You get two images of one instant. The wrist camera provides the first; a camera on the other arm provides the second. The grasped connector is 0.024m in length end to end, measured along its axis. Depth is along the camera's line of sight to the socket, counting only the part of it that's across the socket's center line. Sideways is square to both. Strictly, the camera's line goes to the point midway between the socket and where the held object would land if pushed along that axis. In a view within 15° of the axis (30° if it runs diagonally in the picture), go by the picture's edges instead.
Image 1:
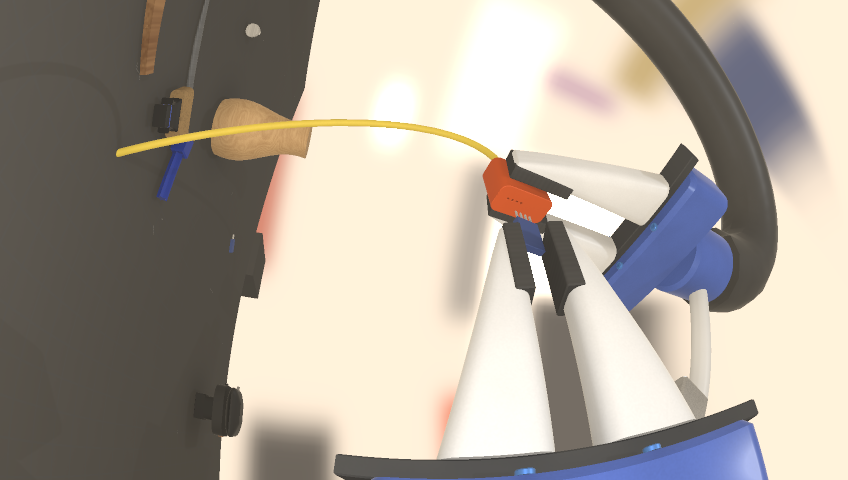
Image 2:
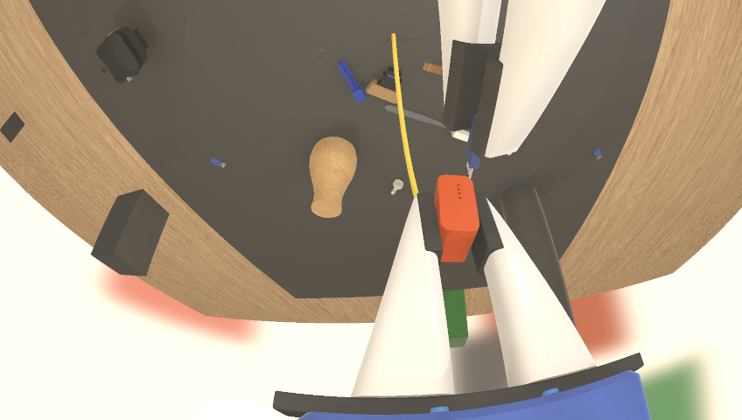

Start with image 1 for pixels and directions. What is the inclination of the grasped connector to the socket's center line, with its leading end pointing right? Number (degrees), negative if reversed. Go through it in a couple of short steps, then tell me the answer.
Leading end at (522, 214)
20 mm back along its center line: (531, 244)
If it were straight, that would be at (533, 245)
The difference has a component of 1.7 px left
At about 2.37 px/mm, that's 1.7 / 2.37 = 0.7 mm
Its rear end leans asin(0.7 / 20) = 2° that way, so its leading end points right
=> 2
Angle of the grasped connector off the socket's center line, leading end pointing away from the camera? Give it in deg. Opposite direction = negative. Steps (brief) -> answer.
Leading end at (522, 214)
20 mm back along its center line: (531, 244)
If it were straight, that would be at (533, 245)
The difference has a component of 2.3 px toward the camera
At about 1.54 px/mm, that's 2.3 / 1.54 = 1.5 mm
Its rear end leans asin(1.5 / 20) = 4° that way, so its leading end points away from the camera
=> 4
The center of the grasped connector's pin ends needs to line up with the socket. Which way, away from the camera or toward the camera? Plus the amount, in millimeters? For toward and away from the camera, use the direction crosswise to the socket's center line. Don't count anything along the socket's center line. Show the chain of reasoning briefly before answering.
Image 1: leading end at (522, 214), socket at (514, 201)
Image 2: leading end at (468, 172), socket at (459, 191)
Let g be the gap along the axis, d the offset away from image 1's camera, and s the offset to the right in image 1
s ≈ 1.5 mm
In image 1 it looks 6.9 mm out along the axis: 0.67 g + 0.74 d = 6.9
In image 2 it looks 8.5 mm out along the axis: 0.7 g - 0.64 d - 0.31 s = 8.5
Solving: g = 11.7 mm, d = -1.2 mm
=> away, 1.2 mm
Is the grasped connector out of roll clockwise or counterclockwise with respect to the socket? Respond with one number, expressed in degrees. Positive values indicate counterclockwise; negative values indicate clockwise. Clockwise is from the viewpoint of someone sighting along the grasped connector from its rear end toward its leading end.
-1
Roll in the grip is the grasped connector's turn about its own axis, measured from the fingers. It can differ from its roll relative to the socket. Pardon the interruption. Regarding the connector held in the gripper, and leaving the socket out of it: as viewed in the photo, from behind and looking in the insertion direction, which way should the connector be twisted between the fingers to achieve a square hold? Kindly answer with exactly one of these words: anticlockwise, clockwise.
anticlockwise
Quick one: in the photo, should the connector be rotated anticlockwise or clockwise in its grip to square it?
It should be rotated anticlockwise in its grip.
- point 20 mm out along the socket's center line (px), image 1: (524, 229)
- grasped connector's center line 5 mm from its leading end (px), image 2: (470, 162)
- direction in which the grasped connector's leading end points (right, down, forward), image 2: [0.01, 0.70, 0.71]
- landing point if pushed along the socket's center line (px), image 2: (463, 191)
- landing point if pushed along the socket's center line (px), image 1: (516, 198)
